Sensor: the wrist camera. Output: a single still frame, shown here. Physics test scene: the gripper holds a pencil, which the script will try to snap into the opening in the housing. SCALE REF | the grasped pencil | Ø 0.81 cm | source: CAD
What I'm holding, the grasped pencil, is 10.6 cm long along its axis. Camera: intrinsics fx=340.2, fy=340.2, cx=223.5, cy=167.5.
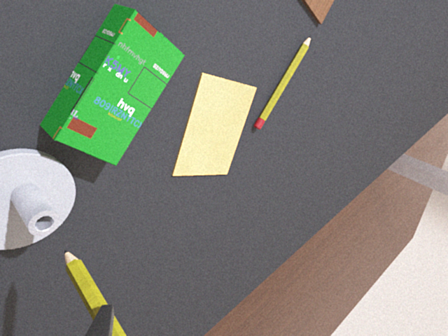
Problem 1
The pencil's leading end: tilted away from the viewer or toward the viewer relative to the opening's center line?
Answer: Toward
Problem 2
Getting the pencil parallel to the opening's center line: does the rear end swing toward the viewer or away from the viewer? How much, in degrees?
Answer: Toward, 7 deg
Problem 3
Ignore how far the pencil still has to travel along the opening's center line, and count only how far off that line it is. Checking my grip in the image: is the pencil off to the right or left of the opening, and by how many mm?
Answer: Right, 1.1 mm
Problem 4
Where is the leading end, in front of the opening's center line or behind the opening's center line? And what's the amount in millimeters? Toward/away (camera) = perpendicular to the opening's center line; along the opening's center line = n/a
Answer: Behind, 1.7 mm
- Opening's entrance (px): [44, 223]
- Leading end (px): [65, 250]
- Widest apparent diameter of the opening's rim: 19 px
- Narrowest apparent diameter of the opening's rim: 13 px
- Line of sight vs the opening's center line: 38 deg
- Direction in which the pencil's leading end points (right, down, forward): [-0.64, -0.54, 0.55]
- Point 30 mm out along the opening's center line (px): [65, 255]
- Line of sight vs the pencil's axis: 51 deg
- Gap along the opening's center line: 25.4 mm
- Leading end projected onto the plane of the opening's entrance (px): [47, 224]
